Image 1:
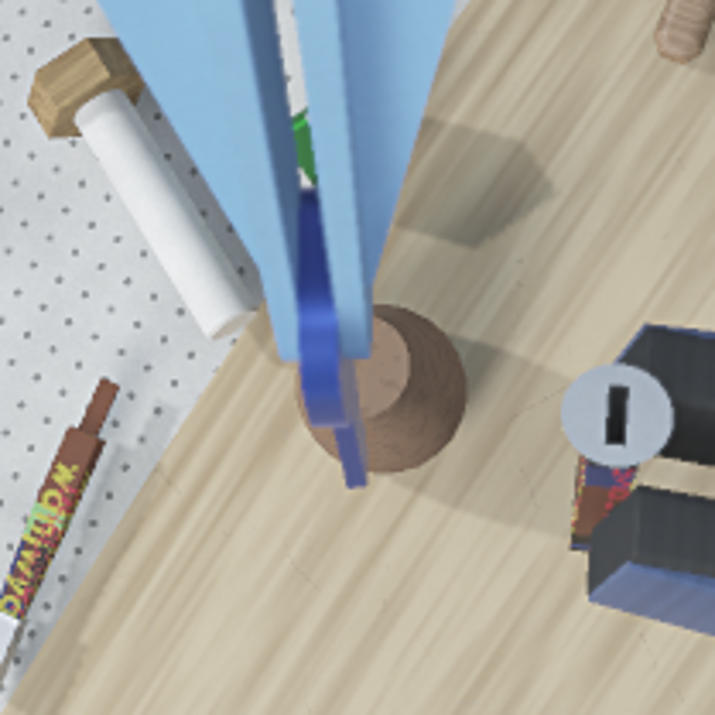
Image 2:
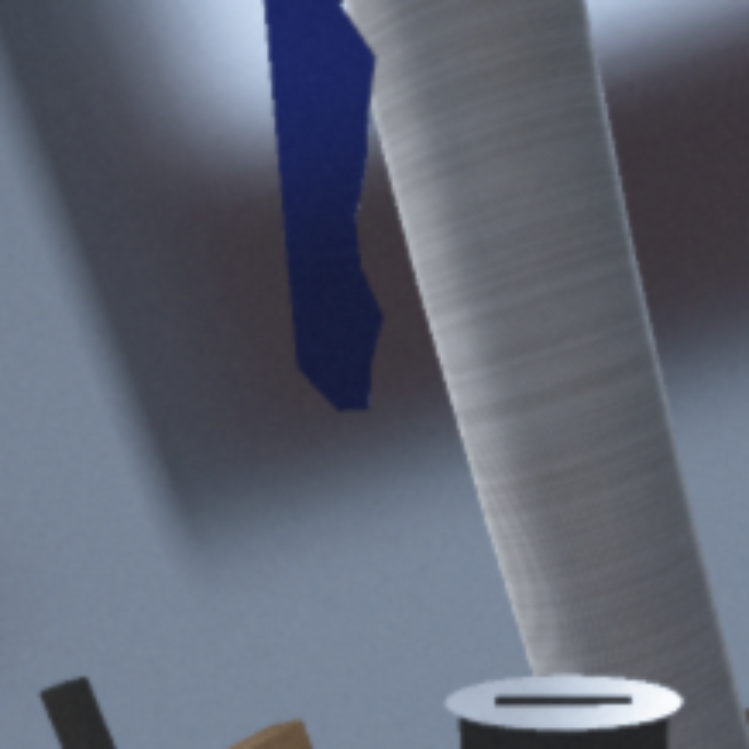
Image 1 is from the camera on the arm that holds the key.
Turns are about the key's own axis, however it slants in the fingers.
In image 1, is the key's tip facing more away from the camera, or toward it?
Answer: away
